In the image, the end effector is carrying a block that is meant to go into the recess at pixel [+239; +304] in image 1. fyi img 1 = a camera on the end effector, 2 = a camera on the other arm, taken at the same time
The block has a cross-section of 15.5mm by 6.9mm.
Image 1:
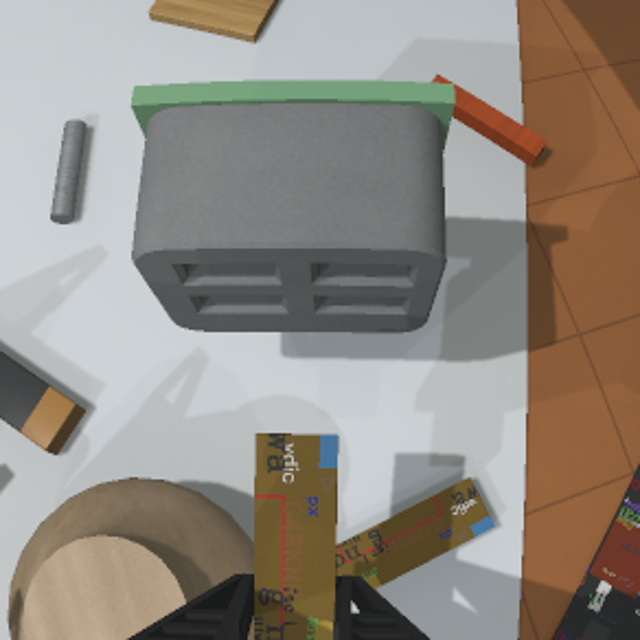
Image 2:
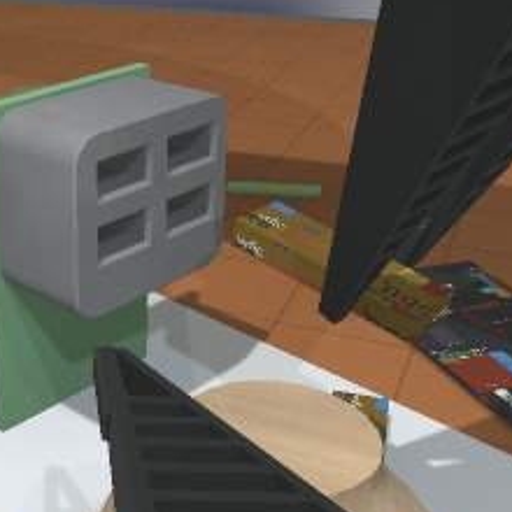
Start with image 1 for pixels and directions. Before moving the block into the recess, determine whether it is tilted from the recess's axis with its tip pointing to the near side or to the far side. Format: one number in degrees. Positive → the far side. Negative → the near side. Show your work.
If it were straight, the block would be seen about 80° from end-on
It's seen about 90° from end-on
Its tail end leans 90 - 80 = 10° to the far side, so its tip points to the near side
Final answer: -10
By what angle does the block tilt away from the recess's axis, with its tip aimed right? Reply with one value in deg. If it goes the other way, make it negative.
-1
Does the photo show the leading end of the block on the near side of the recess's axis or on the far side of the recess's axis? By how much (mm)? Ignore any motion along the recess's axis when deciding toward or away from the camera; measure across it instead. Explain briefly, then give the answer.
Image 1: tip at (297, 433), recess at (239, 304)
Image 2: tip at (253, 222), recess at (125, 236)
Let g be the gap along the axis, d the offset away from image 1's camera, and s the offset to the right in image 1
s ≈ 12.7 mm
In image 1 it looks 24.2 mm out along the axis: 0.94 g + 0.33 d - 0.01 s = 24.2
In image 2 it looks -14.1 mm across the axis (down is positive): 0.91 d - 0.42 s = -14.1
Solving: g = 29.3 mm, d = -9.6 mm
Final answer: Near side, 9.6 mm
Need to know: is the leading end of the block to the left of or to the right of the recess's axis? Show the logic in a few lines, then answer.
Tip at (297, 433), recess at (239, 304)
Gap along the axis ≈ 29.2 mm
Pushed straight in, it lands at (301, 290)
Its miss has a component of 61.6 px right
Scale that way ≈ 4.85 px/mm
Offset = 61.6 / 4.85 = 12.7 mm
Final answer: Right
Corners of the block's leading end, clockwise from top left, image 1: (255, 433), (259, 433), (338, 434), (337, 434)
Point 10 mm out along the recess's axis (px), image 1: (237, 349)
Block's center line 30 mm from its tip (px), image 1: (295, 588)
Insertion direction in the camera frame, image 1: [0.02, -0.99, 0.13]
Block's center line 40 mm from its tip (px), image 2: (401, 301)
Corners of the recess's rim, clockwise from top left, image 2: (101, 230), (148, 211), (148, 242), (101, 262)
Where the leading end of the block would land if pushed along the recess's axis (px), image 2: (161, 192)
